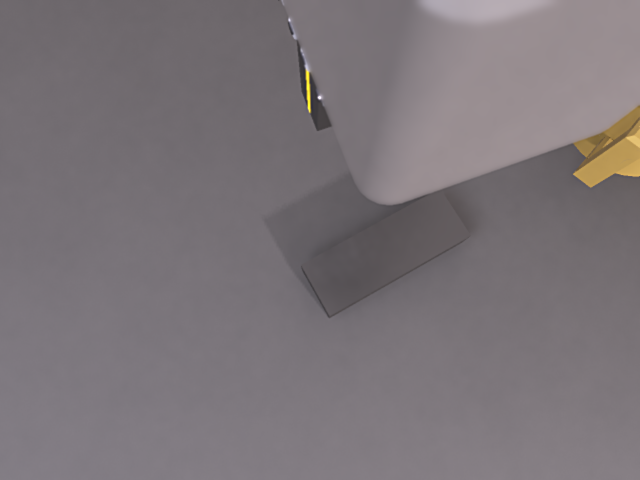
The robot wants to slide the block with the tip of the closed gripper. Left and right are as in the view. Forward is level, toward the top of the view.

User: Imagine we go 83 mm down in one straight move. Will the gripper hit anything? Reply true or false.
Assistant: true
